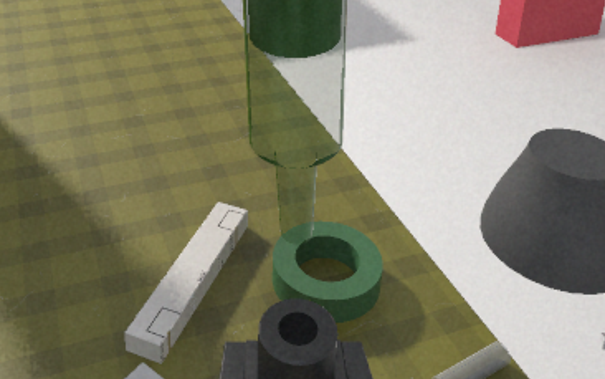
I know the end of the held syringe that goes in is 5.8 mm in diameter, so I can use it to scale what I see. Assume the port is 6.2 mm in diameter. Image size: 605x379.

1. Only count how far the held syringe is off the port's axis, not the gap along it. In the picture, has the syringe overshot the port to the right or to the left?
It has overshot to the left.
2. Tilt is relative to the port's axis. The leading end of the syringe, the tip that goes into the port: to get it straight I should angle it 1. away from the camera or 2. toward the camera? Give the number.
2
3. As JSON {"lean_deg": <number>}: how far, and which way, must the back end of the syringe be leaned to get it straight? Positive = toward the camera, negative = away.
{"lean_deg": -3}
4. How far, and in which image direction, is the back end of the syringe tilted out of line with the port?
2° to the left
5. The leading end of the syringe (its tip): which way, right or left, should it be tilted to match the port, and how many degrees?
Left, 2°
